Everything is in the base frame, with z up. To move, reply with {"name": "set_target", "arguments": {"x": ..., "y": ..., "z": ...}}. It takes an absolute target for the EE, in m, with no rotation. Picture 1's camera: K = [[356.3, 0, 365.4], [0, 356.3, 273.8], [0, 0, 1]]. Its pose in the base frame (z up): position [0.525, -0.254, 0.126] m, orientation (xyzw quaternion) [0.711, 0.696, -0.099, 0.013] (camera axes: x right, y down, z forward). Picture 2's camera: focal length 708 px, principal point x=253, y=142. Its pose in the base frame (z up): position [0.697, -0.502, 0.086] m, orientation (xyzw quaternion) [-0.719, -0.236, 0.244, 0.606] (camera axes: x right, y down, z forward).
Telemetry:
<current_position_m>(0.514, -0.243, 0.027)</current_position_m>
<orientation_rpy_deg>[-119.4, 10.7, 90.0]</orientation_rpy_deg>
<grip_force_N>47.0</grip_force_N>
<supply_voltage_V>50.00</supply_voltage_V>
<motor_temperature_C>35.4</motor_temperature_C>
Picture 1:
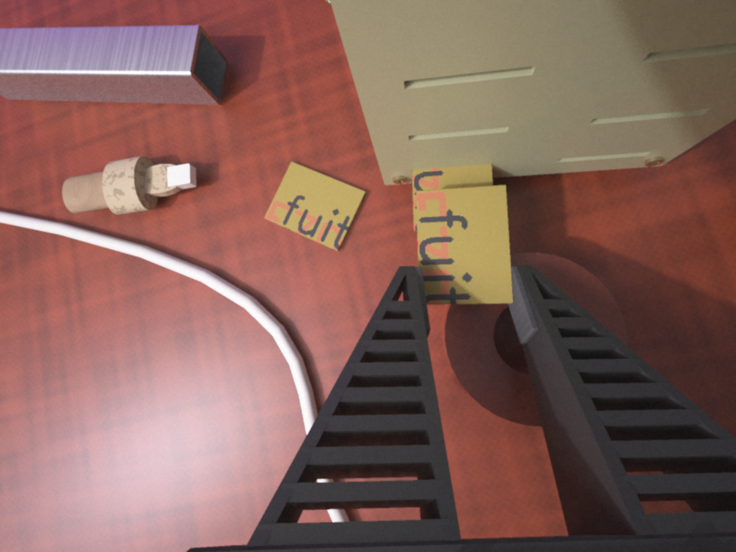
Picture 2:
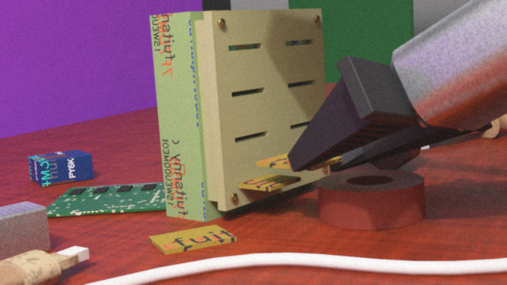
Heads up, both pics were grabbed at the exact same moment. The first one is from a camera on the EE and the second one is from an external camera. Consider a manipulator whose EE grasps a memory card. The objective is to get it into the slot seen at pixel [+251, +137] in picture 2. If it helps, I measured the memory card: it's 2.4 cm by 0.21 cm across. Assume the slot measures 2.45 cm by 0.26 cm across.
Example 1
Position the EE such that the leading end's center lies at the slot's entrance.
{"name": "set_target", "arguments": {"x": 0.503, "y": -0.244, "z": 0.038}}
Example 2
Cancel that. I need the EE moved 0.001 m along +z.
{"name": "set_target", "arguments": {"x": 0.514, "y": -0.243, "z": 0.028}}
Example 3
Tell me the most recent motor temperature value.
35.4 C
